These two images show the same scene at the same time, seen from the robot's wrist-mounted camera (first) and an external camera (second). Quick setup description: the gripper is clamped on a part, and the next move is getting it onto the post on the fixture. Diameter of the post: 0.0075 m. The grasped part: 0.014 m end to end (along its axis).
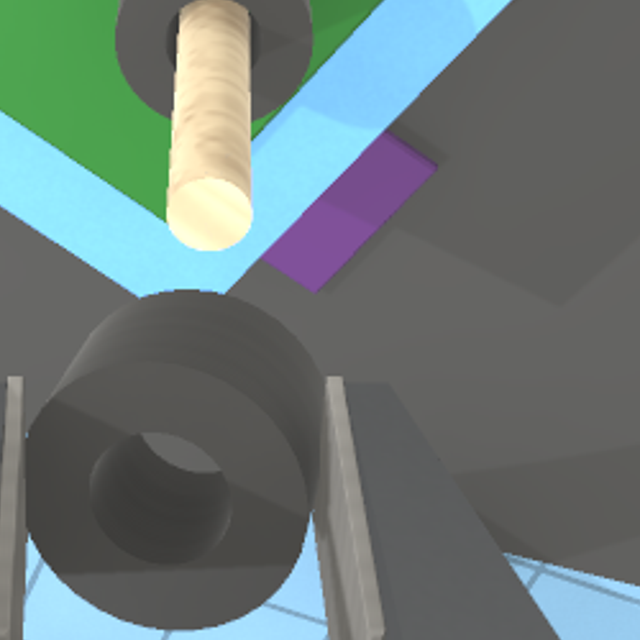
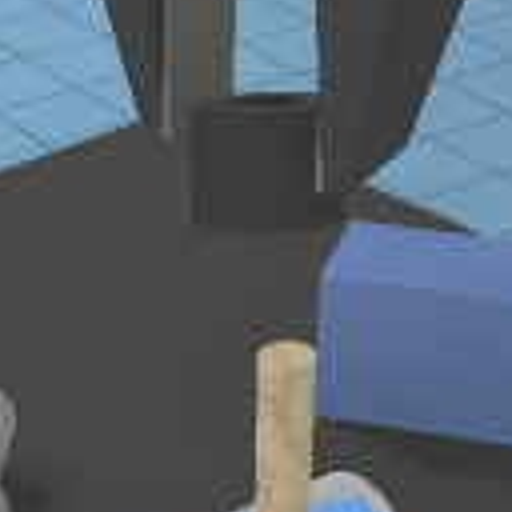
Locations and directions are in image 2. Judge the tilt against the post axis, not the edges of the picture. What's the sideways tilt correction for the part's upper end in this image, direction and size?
Right, 2°

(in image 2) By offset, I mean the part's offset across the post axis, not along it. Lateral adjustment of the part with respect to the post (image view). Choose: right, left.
Right

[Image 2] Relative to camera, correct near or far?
Far

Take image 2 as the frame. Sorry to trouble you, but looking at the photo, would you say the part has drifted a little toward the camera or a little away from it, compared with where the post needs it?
toward

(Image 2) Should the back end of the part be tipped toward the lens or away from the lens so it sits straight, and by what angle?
Toward the lens, 16°
